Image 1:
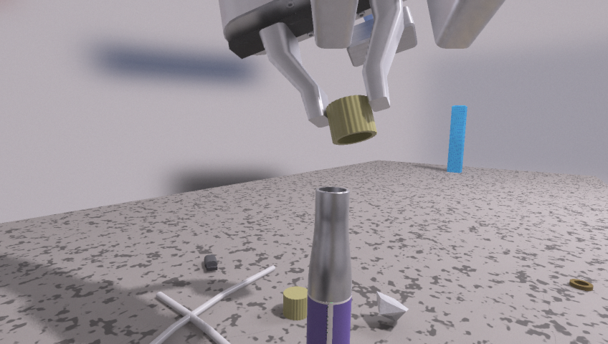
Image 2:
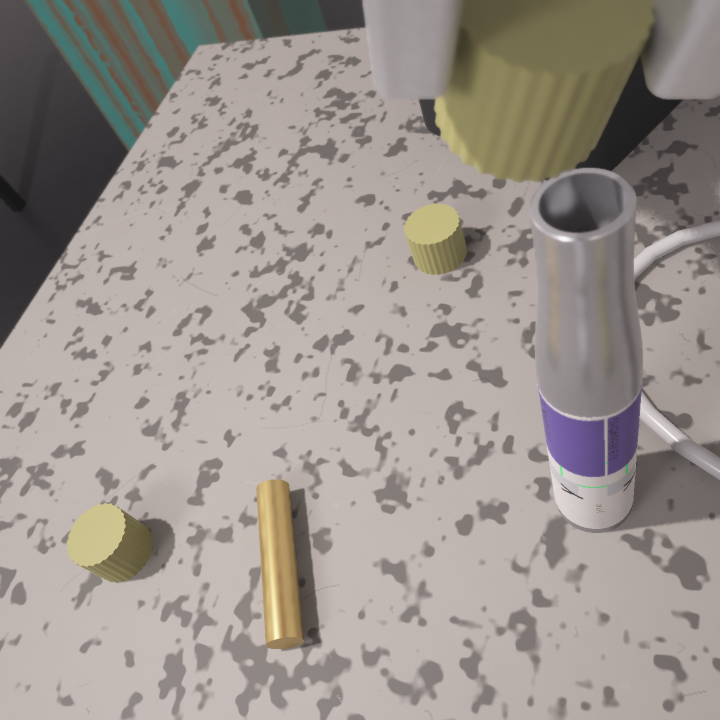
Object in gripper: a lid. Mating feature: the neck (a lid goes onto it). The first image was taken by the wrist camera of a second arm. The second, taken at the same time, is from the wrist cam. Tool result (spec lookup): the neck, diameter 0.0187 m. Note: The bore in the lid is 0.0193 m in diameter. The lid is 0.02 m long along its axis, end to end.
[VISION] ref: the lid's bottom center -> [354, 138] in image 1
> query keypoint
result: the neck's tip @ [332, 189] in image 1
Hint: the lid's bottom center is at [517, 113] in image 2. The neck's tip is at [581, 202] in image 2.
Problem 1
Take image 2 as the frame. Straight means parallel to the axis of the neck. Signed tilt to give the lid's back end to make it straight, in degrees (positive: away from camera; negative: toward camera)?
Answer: +12°

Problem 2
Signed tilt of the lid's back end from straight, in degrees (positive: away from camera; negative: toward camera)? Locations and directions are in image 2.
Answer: -12°

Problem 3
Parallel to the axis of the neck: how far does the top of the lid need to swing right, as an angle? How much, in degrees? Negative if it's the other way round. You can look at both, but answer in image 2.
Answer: -17

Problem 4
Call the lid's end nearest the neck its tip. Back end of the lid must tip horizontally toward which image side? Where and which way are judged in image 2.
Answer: Left

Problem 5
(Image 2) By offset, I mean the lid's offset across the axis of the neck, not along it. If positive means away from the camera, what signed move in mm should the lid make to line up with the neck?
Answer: +8.7 mm

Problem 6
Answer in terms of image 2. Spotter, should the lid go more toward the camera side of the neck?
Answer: No
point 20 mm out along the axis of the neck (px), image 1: [333, 152]
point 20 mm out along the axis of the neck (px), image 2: [577, 110]
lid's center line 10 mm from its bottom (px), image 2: [533, 60]
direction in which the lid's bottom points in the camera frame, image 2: [0.00, 0.38, 0.93]
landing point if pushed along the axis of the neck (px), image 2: [533, 243]
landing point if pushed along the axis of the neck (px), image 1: [352, 188]

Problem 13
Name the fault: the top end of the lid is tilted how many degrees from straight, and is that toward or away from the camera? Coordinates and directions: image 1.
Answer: 16 degrees away from the camera

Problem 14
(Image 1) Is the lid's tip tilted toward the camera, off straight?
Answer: Yes.

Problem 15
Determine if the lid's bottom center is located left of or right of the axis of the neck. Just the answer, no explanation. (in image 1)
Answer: right
